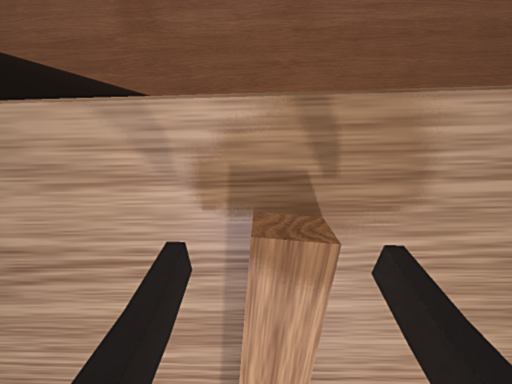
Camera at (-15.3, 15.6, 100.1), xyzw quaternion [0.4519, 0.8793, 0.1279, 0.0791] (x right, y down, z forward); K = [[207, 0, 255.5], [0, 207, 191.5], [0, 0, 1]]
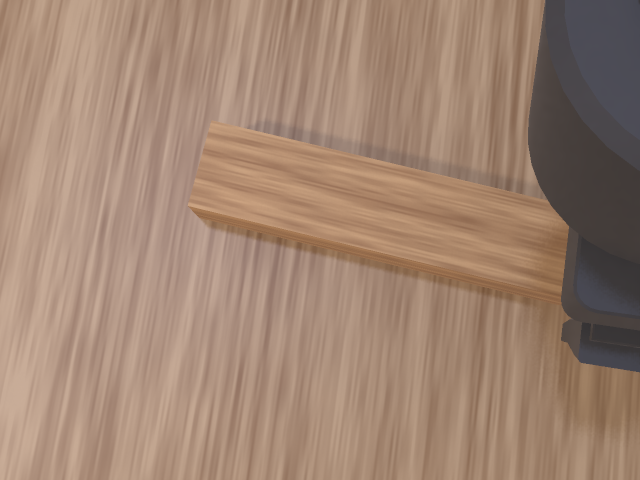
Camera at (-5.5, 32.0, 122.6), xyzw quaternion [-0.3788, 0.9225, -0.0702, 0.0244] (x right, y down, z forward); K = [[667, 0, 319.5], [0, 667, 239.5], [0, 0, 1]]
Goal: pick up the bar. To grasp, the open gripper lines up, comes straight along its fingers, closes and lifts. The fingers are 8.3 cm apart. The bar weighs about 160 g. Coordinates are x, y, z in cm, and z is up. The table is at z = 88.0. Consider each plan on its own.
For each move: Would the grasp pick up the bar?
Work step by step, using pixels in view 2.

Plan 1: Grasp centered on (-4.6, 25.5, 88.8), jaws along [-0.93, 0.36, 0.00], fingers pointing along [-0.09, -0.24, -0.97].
Open fingertips: (359, 164) and (428, 310)
Their height above the table: 0.8 cm
Way in: a finger hits the bar at (331, 163).
Answer: No

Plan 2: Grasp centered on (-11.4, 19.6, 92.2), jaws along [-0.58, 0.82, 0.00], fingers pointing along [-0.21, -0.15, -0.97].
Open fingertips: (584, 326) and (603, 151)
Their height above the table: 4.2 cm
Way in: clear.
Between the pads: nothing. They close 0.8 cm short of it.
Answer: No

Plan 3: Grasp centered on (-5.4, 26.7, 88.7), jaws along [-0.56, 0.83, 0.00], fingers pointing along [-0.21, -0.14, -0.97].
Open fingertips: (372, 345) and (399, 186)
Their height above the table: 0.7 cm
Way in: a finger hits the bar at (374, 159).
Answer: No
